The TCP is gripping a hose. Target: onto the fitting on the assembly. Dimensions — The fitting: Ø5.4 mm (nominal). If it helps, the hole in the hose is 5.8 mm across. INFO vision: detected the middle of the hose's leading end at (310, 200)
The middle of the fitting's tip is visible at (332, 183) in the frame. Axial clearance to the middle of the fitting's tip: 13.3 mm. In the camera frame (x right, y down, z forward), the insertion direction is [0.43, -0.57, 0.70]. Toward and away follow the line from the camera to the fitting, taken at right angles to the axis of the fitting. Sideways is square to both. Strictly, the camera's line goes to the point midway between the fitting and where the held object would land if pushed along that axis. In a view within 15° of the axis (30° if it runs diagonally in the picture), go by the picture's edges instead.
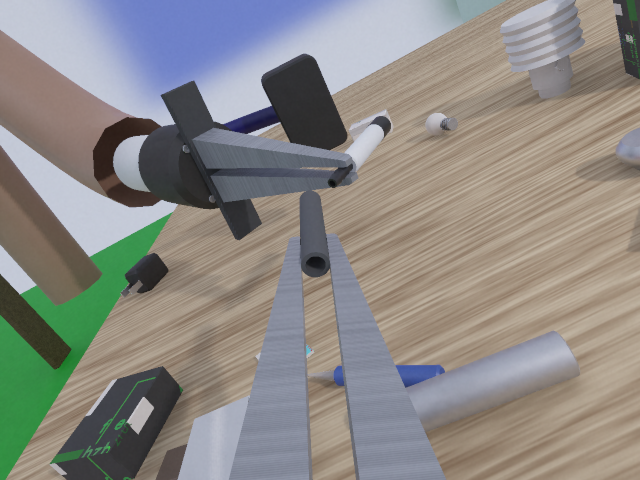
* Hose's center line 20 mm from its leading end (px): (311, 221)
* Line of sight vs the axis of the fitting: 38.9 deg
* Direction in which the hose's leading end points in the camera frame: [-0.05, -0.46, 0.89]
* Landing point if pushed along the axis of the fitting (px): (324, 184)
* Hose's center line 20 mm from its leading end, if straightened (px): (285, 228)

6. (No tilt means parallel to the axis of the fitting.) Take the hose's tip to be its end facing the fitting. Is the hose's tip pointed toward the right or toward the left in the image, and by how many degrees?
Toward the left, 16.0°

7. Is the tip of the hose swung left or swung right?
It's swung left.

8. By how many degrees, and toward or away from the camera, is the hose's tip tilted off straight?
26.8 degrees, away from the camera.

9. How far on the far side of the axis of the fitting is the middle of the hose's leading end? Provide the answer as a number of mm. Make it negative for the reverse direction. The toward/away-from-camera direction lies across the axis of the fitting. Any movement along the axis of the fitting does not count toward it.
3

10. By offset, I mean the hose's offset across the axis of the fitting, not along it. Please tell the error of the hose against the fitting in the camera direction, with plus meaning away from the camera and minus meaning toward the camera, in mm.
+3 mm
